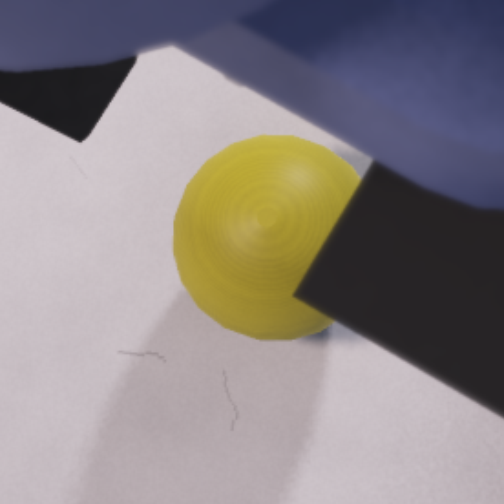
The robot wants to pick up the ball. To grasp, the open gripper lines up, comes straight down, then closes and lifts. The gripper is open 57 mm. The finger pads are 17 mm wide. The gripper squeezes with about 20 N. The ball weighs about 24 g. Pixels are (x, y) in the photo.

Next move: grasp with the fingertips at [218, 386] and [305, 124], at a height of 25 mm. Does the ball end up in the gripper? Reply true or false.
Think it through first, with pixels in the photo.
Way in: clear.
The fingers overlap it by 18 mm from their tips.
Width at the pads: 41 mm
Once gripped, the pads press on it about 10° from head-on.
Weight: about 24 g
Center of mass: [276, 237], 1 mm horizontally from the middle of where it's gripped
The pads can hold that.
Answer: true
